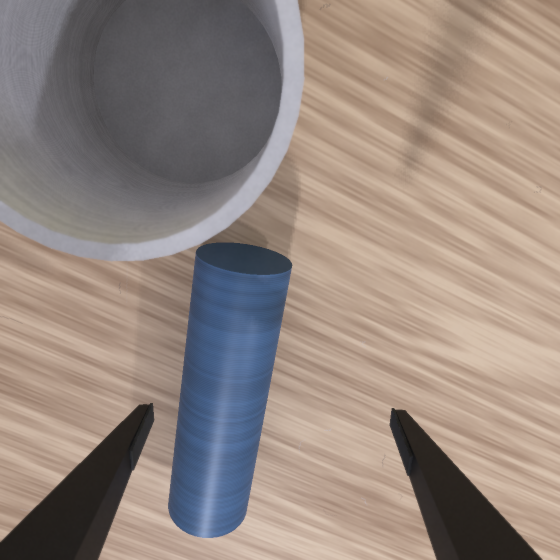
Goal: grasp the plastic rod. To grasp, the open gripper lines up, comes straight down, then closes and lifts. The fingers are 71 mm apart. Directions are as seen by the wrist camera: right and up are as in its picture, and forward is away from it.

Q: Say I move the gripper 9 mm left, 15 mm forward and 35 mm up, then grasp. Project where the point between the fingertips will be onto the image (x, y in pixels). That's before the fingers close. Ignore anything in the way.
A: (245, 295)

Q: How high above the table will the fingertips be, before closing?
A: 29 mm

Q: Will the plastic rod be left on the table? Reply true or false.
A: true

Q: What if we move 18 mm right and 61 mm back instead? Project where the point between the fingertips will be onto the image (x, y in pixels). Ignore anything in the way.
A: (376, 519)

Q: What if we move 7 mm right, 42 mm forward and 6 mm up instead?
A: (292, 367)
